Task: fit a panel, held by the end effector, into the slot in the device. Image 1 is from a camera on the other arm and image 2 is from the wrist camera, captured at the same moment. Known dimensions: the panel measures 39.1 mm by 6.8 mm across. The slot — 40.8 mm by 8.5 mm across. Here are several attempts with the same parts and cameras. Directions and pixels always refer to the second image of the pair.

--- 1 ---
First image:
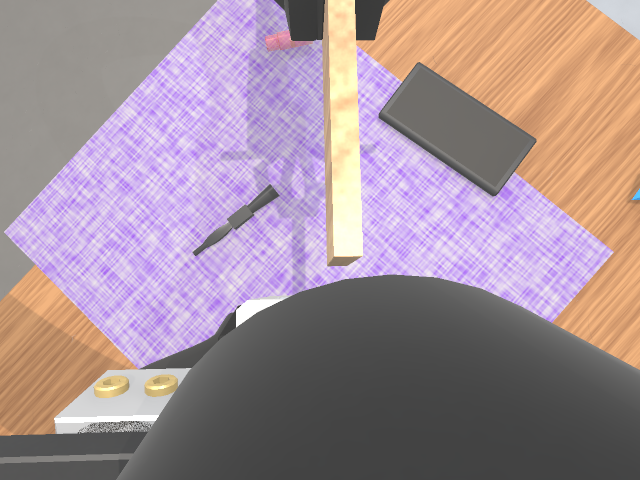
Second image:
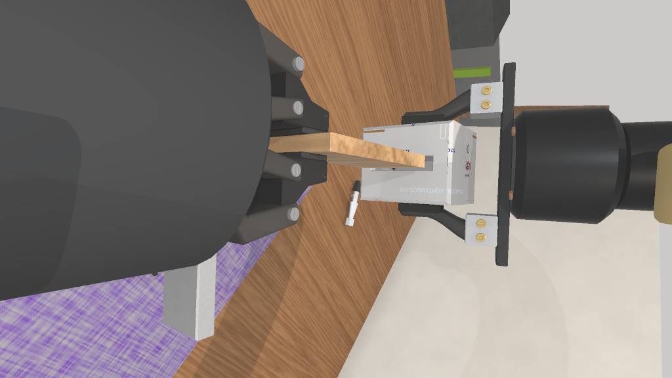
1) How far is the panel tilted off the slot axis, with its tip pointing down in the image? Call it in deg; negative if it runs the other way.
0
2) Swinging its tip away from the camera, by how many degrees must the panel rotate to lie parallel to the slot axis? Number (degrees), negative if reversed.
0
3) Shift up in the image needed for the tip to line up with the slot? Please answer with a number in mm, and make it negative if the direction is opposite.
0
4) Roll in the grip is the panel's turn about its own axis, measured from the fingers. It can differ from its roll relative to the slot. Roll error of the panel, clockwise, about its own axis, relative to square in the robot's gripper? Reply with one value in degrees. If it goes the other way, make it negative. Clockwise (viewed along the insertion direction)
0
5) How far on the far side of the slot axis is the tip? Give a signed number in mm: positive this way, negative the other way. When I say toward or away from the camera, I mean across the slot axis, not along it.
0
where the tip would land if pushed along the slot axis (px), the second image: (400, 163)
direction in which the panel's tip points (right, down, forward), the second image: [0.59, 0.02, 0.81]
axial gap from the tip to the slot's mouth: 9 mm

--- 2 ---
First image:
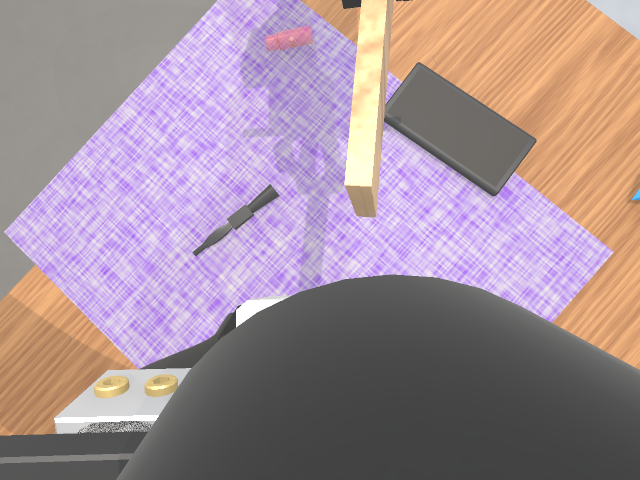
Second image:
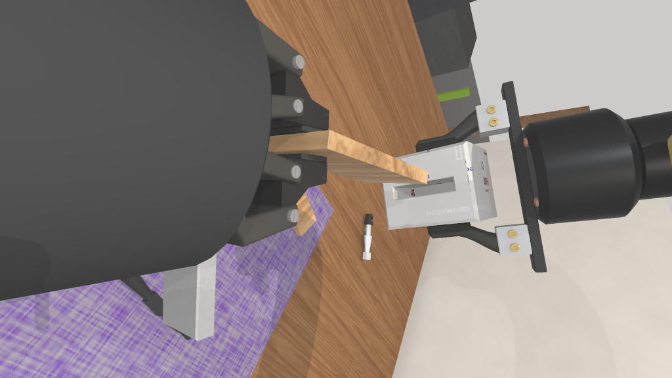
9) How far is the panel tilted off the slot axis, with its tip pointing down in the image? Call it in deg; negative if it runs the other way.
6
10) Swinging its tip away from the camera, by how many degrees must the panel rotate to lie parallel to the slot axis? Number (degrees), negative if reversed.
2
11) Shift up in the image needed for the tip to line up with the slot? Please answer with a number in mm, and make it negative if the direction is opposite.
-6
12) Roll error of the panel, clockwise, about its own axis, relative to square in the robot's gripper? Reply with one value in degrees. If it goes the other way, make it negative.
0
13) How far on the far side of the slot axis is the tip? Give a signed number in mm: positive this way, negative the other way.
6
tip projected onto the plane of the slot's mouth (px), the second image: (414, 179)
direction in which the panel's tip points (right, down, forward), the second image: [0.61, 0.13, 0.78]
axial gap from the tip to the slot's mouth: 27 mm

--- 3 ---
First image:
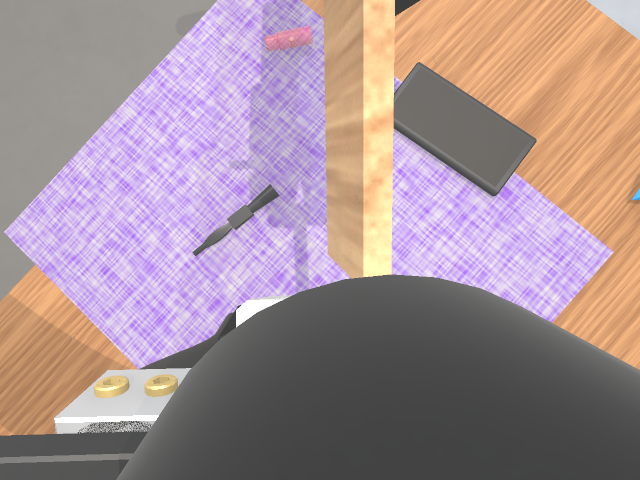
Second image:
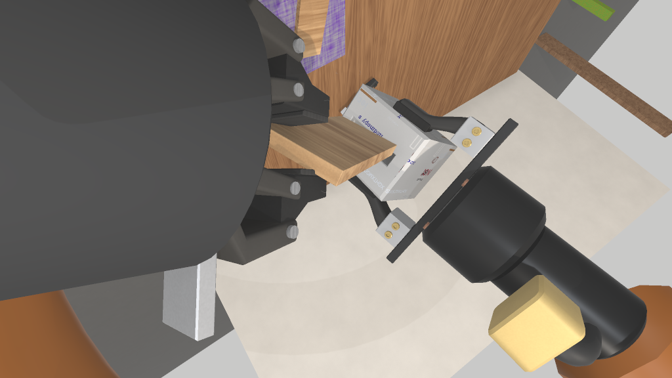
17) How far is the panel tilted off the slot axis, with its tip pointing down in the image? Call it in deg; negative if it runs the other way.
-8
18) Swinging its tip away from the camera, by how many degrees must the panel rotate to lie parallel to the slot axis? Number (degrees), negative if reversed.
-16
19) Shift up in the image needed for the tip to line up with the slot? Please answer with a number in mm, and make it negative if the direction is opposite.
-3
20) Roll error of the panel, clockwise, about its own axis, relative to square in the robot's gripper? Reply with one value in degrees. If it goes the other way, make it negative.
29
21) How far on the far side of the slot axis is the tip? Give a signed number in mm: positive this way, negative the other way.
-2
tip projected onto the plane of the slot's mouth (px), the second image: (372, 136)
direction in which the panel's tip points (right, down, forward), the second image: [0.39, -0.23, 0.89]
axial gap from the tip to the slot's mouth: 7 mm

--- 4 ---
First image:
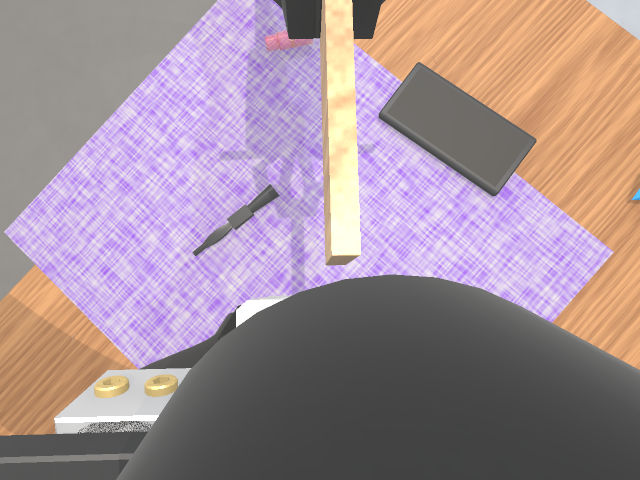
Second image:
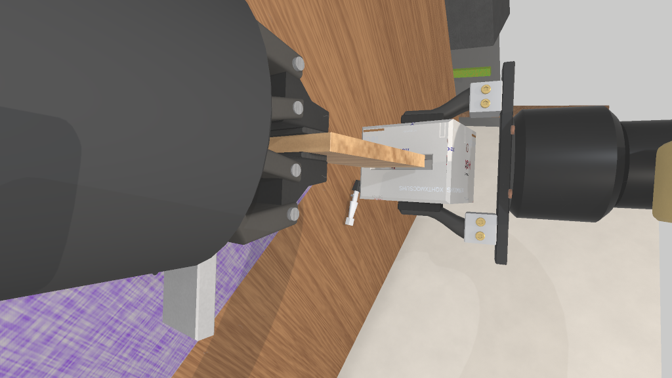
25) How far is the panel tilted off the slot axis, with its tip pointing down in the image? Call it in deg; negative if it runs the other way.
0
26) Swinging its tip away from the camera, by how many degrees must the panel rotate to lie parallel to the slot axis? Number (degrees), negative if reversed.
0
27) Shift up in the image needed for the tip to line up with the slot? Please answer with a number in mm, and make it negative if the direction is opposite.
0
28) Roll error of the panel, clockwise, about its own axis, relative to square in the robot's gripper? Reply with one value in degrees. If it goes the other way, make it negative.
0
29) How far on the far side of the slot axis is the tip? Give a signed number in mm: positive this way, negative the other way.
-1
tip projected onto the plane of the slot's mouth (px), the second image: (400, 163)
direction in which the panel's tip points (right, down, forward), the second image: [0.59, 0.01, 0.81]
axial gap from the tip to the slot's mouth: 10 mm

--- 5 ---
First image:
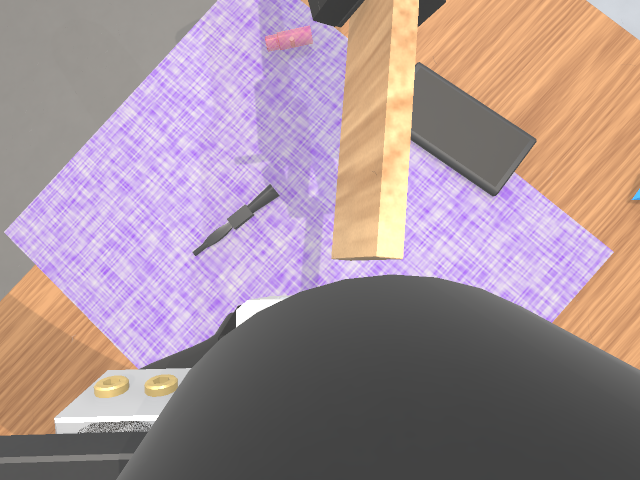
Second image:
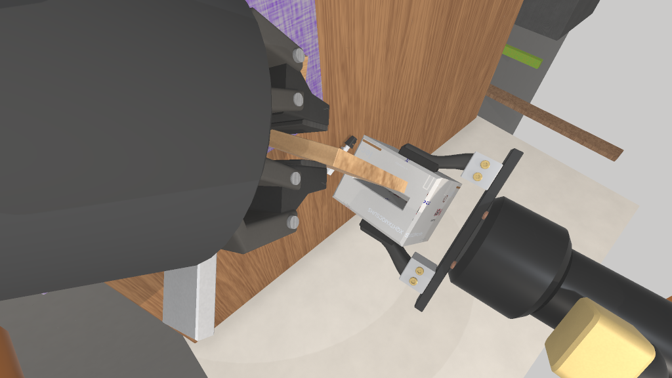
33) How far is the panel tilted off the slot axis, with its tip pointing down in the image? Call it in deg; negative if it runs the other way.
4
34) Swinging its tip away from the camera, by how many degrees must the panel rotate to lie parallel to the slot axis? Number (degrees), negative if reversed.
-4
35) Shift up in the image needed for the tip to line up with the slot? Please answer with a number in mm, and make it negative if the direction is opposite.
-5
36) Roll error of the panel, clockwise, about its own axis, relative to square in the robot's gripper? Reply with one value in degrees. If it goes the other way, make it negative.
15
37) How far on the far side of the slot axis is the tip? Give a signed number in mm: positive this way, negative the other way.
-2
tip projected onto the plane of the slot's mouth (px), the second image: (383, 179)
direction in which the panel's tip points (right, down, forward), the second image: [0.47, 0.12, 0.88]
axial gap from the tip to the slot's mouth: 10 mm

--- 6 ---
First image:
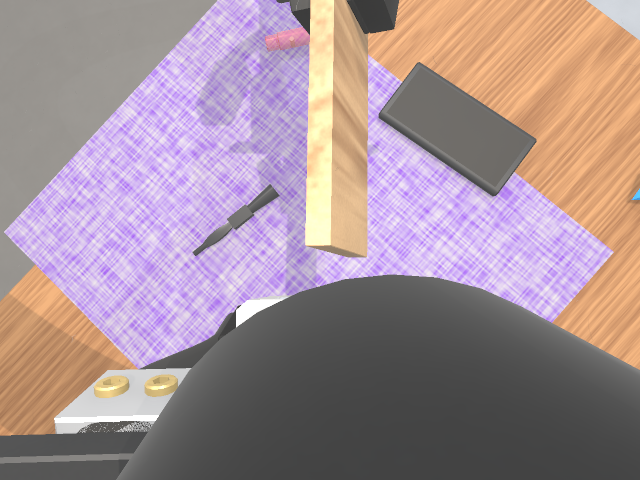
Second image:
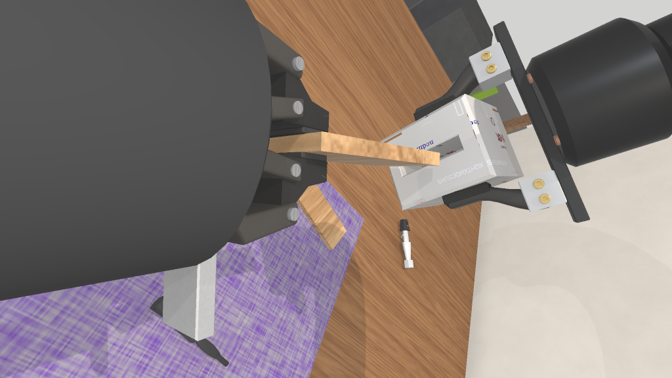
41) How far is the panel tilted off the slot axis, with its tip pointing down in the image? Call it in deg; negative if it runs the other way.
2
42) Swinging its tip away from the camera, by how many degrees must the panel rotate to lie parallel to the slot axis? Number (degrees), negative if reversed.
1
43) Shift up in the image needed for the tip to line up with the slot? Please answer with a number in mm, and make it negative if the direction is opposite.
3
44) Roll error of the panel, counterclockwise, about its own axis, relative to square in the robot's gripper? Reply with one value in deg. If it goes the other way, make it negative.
0
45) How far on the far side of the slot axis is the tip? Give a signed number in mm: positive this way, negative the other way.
6
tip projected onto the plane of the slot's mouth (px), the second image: (419, 160)
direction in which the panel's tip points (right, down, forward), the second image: [0.69, 0.01, 0.72]
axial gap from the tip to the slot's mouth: 13 mm
